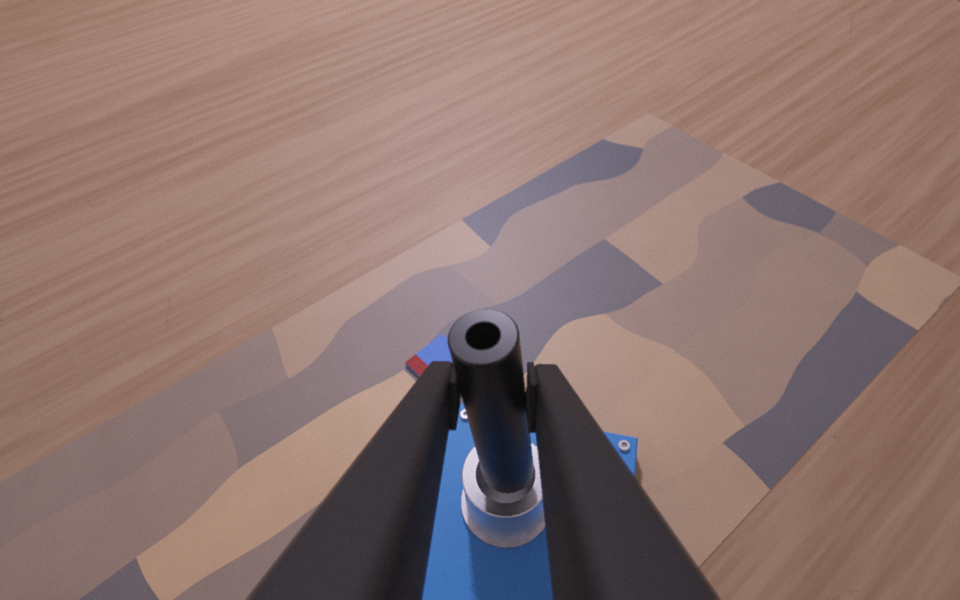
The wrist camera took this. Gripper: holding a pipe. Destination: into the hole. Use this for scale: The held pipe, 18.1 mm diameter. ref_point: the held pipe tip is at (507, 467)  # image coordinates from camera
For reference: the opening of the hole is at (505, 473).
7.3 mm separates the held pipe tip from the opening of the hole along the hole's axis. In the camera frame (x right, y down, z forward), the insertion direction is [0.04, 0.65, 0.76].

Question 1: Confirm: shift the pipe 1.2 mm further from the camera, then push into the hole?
Not yet. Tilt the pipe's rear end 4° to the right, pivoting on its leading end. Then make that move, and guide it straight in.
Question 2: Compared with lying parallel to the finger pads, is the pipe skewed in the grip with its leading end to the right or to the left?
Right
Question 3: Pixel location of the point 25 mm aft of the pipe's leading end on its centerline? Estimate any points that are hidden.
(501, 433)
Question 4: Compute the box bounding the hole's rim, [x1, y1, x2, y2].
[475, 445, 535, 502]
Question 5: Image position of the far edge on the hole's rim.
(504, 445)
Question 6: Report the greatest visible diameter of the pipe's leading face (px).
52
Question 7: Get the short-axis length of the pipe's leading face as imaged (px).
49
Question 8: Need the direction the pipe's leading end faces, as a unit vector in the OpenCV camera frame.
[0.11, 0.65, 0.75]
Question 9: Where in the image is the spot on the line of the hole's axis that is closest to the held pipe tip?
(505, 464)
